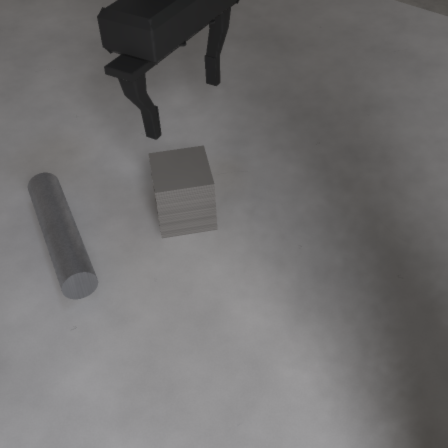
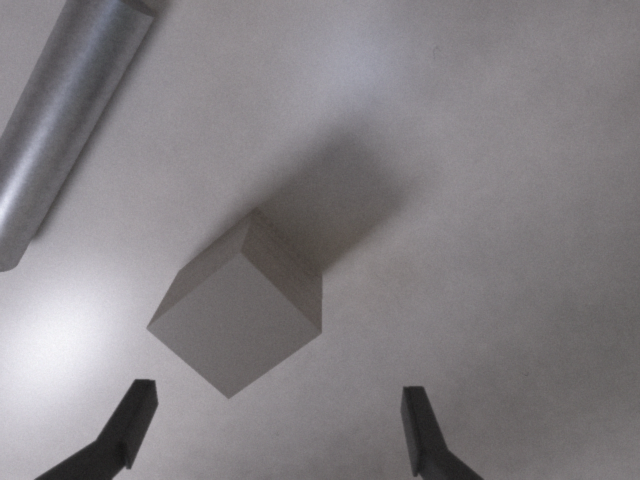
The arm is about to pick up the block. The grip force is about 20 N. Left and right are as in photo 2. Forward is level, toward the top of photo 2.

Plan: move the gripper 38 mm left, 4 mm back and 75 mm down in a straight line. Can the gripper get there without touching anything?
No.
